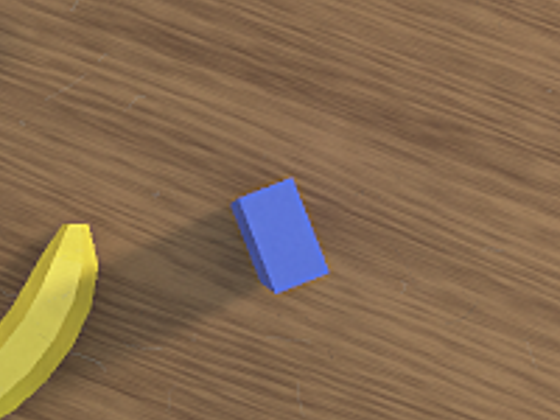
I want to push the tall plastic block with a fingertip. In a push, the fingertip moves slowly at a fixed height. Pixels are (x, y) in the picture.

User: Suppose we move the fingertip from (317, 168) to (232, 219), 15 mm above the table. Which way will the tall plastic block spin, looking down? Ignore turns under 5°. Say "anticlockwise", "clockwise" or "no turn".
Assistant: anticlockwise

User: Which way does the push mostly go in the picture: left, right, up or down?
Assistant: left
